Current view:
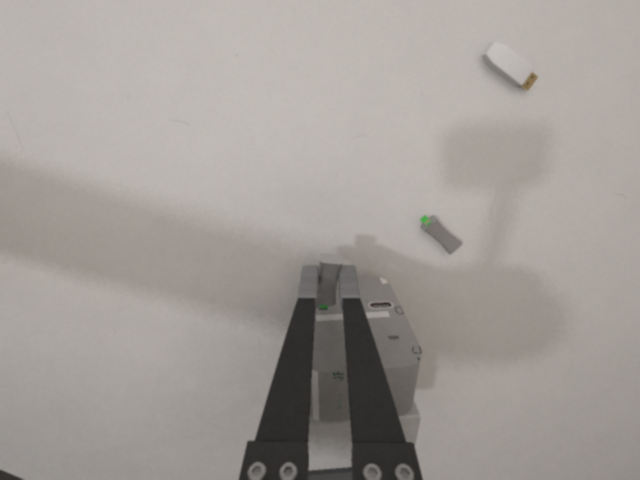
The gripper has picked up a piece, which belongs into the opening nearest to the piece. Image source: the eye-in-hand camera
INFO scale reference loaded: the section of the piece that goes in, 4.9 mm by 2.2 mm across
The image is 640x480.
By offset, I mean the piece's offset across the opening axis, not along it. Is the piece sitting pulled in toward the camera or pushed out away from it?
Pulled in toward the camera, 2.9 mm.
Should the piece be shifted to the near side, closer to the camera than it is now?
No
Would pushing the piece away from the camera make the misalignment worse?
No
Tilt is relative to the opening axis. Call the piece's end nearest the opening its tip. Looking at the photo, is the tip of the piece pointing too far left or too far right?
It's pointing too far left.
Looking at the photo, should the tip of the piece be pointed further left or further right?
It should be pointed further right.
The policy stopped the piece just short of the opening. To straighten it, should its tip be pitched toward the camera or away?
Its tip should be pitched toward the camera.
